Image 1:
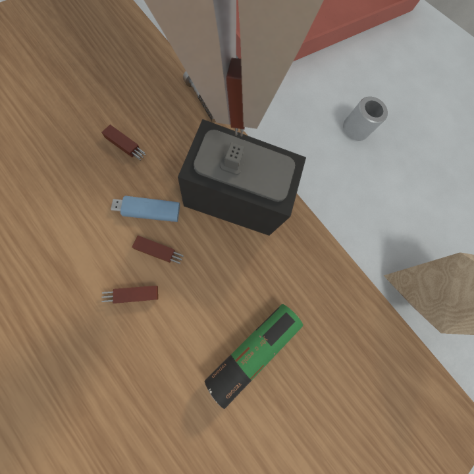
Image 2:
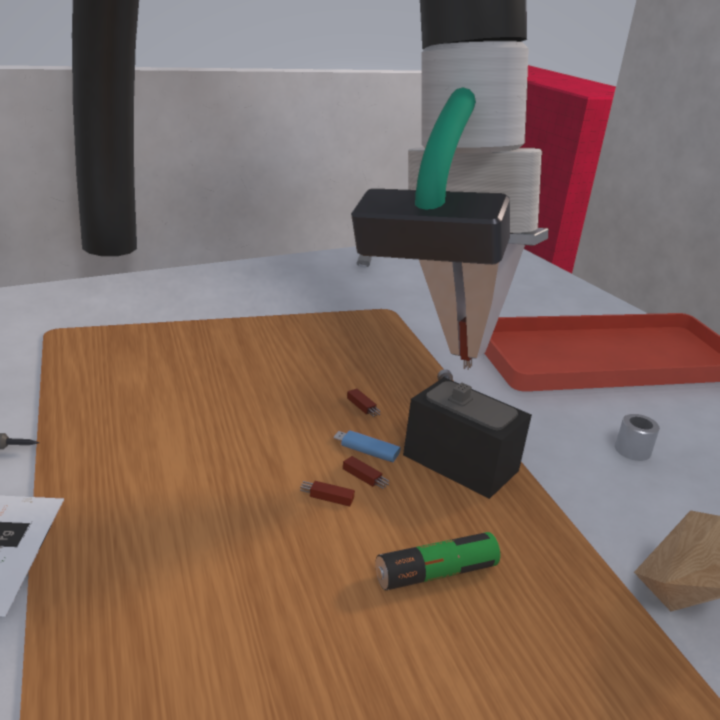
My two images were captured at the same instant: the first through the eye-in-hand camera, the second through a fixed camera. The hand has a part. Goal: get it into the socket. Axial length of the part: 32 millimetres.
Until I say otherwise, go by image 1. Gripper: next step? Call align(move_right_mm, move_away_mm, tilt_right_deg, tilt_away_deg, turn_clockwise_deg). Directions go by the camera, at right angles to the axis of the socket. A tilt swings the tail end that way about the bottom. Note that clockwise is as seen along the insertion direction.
align(0.0, -3.5, 10, 2, 5)
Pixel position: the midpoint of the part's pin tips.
(240, 130)
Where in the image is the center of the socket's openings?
(235, 152)
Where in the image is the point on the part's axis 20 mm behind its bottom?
(238, 96)
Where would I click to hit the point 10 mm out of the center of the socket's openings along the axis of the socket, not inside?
(237, 140)
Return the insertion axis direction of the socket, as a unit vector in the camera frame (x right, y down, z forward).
[-0.14, 0.24, 0.96]
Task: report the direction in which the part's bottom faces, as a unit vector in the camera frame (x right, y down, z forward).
[0.04, 0.24, 0.97]
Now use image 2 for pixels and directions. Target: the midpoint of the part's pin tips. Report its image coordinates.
(468, 367)
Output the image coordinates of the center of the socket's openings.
(462, 387)
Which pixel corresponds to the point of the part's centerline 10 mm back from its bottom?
(467, 352)
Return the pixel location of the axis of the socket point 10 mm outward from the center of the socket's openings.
(465, 373)
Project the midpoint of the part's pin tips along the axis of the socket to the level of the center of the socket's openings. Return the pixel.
(465, 384)
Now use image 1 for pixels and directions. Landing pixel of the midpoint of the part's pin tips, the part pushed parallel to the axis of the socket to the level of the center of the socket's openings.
(236, 146)
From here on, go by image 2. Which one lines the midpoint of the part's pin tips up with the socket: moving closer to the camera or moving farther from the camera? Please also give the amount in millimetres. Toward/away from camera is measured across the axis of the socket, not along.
3.3 mm closer
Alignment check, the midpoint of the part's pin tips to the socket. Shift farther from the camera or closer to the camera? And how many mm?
3.3 mm closer
